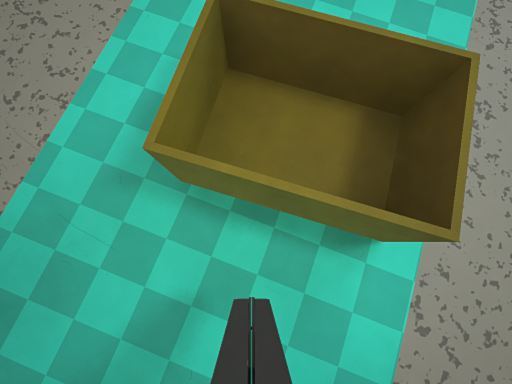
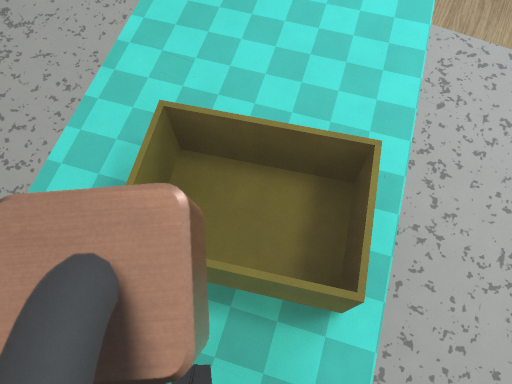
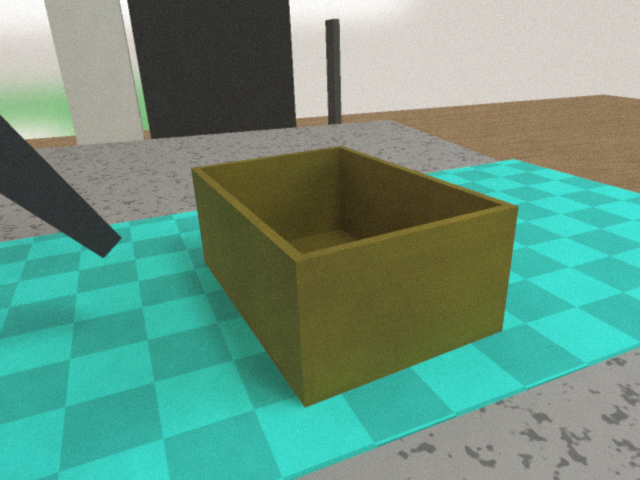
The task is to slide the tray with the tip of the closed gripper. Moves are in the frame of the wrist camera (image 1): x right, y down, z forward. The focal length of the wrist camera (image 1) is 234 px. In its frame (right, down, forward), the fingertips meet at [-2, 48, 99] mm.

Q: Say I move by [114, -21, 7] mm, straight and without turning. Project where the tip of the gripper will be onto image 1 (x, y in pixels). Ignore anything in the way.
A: [504, 252]

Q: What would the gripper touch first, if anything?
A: Nothing

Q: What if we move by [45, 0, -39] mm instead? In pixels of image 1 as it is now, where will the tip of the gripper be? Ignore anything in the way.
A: [423, 379]

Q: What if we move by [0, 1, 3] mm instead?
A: [251, 304]

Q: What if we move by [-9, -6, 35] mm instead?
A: [237, 265]

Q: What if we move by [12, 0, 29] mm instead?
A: [274, 280]
